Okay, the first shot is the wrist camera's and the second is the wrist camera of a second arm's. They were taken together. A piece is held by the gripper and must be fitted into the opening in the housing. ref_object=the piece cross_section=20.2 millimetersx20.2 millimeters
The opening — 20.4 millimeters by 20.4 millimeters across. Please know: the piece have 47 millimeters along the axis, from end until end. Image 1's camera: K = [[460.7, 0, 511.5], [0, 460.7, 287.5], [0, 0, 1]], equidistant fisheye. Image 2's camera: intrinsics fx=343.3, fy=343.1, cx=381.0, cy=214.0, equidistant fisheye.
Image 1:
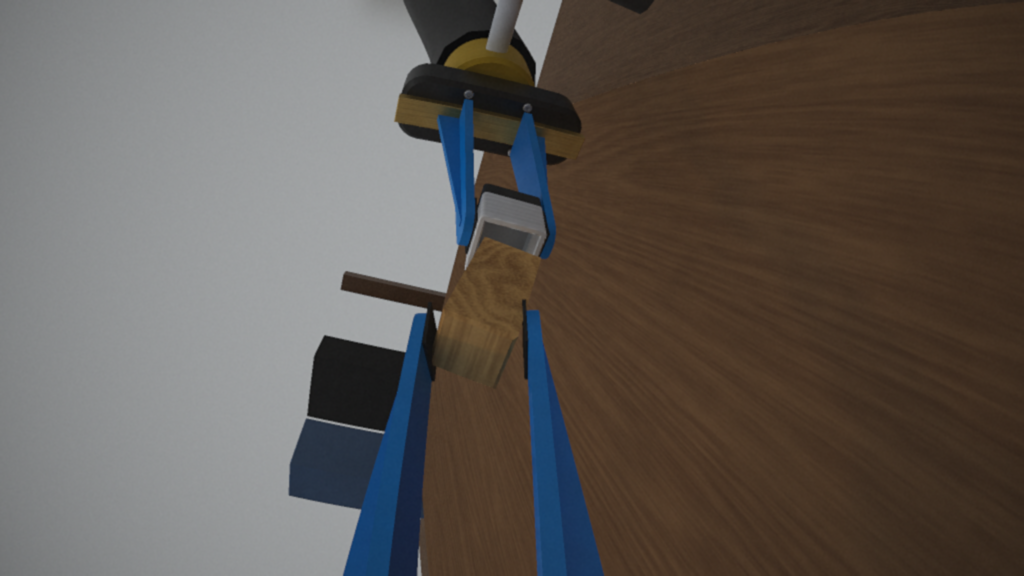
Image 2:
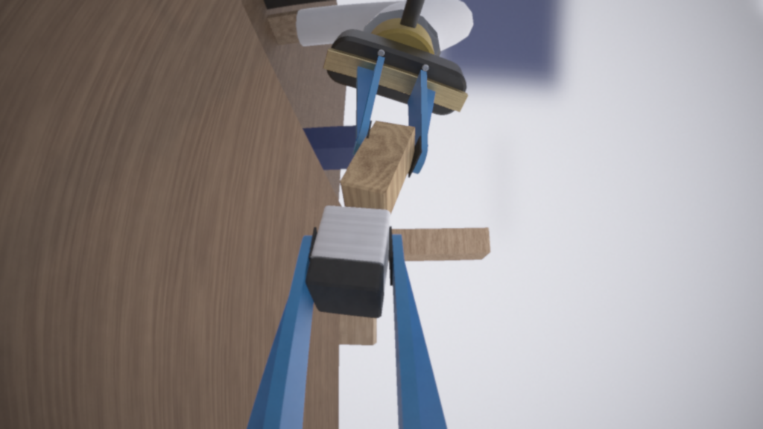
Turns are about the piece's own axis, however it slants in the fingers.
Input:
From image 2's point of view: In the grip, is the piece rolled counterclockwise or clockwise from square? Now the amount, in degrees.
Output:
Counterclockwise, 19.3°
